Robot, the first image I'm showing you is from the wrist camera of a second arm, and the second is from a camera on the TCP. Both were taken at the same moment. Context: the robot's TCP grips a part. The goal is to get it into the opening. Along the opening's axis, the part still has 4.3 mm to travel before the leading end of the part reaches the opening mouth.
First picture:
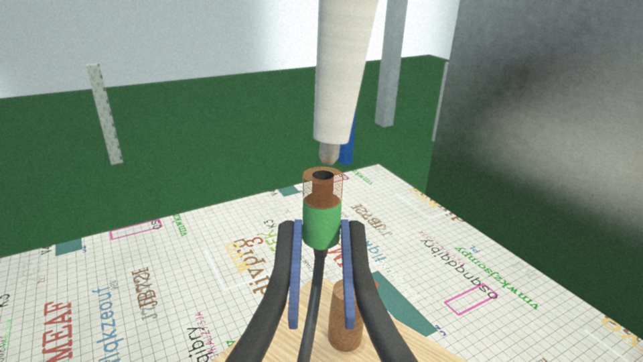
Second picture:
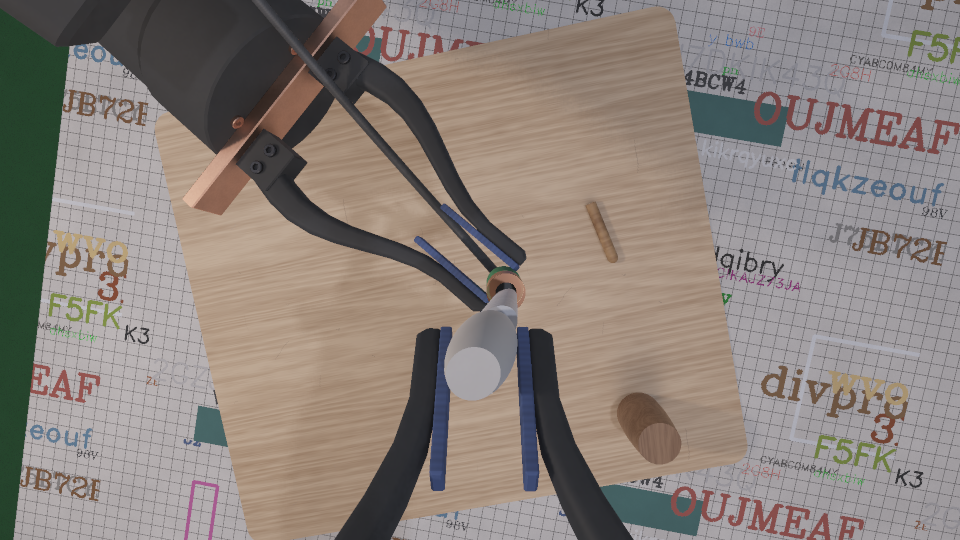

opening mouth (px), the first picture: (323,174)
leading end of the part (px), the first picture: (327,161)
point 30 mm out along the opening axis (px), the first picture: (326,74)
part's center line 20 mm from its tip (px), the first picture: (336,97)
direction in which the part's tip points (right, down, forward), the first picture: [-0.10, 0.86, 0.50]
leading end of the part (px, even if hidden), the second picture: (504,298)
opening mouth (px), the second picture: (506,292)
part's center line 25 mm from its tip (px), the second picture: (497,313)
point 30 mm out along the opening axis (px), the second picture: (510,308)
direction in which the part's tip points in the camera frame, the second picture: [0.11, -0.12, 0.99]
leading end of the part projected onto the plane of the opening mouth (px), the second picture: (503,296)
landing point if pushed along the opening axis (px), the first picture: (327,174)
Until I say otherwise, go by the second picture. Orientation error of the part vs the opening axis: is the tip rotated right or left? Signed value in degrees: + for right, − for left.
6
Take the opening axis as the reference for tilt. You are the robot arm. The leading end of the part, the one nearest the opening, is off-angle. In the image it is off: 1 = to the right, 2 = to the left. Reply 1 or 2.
1
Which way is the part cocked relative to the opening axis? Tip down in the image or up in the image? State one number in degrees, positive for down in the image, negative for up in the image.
-1
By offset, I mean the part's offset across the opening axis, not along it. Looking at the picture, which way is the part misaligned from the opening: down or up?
Down
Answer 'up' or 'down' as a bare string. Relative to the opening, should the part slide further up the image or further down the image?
up
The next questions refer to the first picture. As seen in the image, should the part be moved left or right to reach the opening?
Left
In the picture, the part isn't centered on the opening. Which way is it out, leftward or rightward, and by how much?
Rightward, 1 mm
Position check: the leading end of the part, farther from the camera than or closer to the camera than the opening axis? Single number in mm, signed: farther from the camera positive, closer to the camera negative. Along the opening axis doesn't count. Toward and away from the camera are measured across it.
0
